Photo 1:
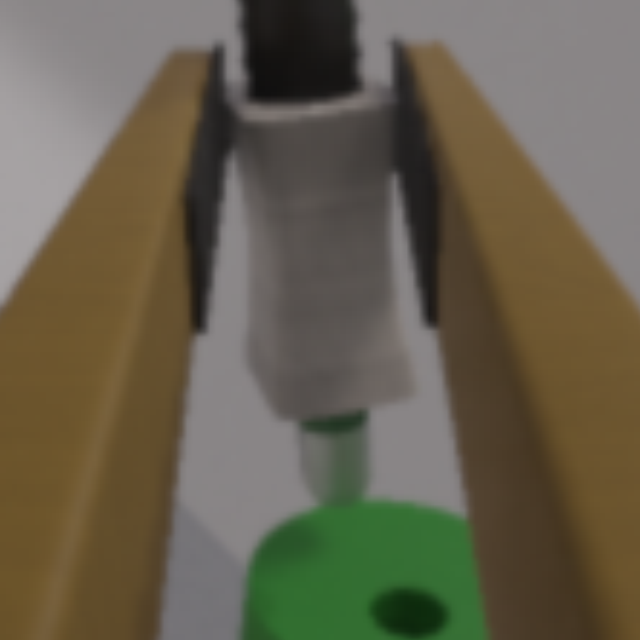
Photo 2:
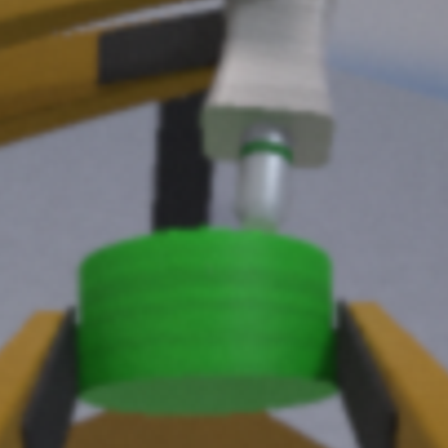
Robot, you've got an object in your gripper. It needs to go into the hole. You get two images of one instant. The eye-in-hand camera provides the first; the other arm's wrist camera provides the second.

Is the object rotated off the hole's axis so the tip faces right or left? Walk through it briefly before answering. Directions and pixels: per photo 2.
Tip at (259, 227)
30 mm back along its center line: (275, 48)
If it were straight, that would be at (249, 28)
The difference has a component of 26.5 px right
At about 6.95 px/mm, that's 26.5 / 6.95 = 3.8 mm
Its back end leans asin(3.8 / 30) = 7° that way, so its tip points left
So: Left
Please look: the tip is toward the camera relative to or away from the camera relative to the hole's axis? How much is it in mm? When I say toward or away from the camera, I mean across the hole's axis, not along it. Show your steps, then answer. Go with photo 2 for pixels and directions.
Photo 2: tip at (259, 227), hole at (174, 270)
Photo 1: tip at (339, 495), hole at (409, 611)
Let g be the gap along the axis, d the offset away from photo 2's camera, and s the offset to the right in photo 2
s ≈ 11.1 mm
In photo 2 it looks 5.5 mm out along the axis: 0.96 g - 0.28 d + 0.01 s = 5.5
In photo 1 it looks -9.4 mm across the axis (right is positive): -0.9 d - 0.44 s = -9.4
Solving: g = 7.1 mm, d = 5.0 mm
So: 5.0 mm away
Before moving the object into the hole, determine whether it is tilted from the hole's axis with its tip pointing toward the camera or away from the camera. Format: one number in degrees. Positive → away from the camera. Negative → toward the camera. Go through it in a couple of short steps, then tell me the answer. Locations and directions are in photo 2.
Tip at (259, 227)
30 mm back along its center line: (275, 48)
If it were straight, that would be at (249, 28)
The difference has a component of 17.1 px away from the camera
At about 3.35 px/mm, that's 17.1 / 3.35 = 5.1 mm
Its back end leans asin(5.1 / 30) = 10° that way, so its tip points toward the camera
So: -10
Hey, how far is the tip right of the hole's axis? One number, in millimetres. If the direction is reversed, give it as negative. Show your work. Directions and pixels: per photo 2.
Tip at (259, 227), hole at (174, 270)
Gap along the axis ≈ 7.0 mm
Pushed straight in, it lands at (261, 278)
Its miss has a component of 87.1 px right
Scale that way ≈ 7.87 px/mm
Offset = 87.1 / 7.87 = 11.1 mm
So: 11.1
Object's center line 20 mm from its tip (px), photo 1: (324, 318)
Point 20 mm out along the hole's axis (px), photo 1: (442, 447)
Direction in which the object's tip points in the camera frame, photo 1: [0.09, 0.96, 0.25]
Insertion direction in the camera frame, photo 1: [-0.11, 0.94, 0.33]
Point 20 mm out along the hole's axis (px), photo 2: (171, 124)
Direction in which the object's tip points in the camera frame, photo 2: [-0.11, 0.94, -0.34]
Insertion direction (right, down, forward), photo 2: [0.03, 0.98, -0.18]
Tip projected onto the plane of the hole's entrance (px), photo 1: (331, 548)
